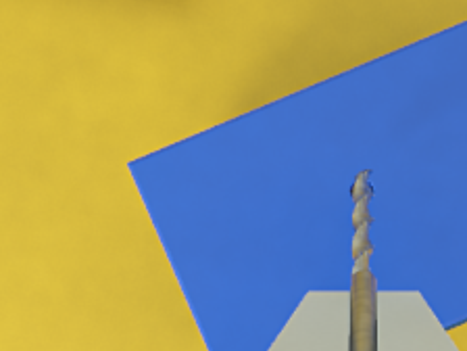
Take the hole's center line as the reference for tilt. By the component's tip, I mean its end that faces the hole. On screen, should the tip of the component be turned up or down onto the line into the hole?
down
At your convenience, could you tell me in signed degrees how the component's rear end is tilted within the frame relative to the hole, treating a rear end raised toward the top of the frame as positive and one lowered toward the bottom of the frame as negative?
-33°
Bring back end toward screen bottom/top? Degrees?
Toward screen top, 33°
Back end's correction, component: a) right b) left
a
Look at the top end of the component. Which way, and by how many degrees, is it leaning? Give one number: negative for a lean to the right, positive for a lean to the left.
+2°
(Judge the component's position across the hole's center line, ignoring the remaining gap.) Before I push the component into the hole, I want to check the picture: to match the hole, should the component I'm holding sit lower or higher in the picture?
lower
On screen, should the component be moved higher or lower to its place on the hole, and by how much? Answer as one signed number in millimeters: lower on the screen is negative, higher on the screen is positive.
-1.9 mm
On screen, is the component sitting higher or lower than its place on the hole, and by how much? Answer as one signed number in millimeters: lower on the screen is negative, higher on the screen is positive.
+1.9 mm
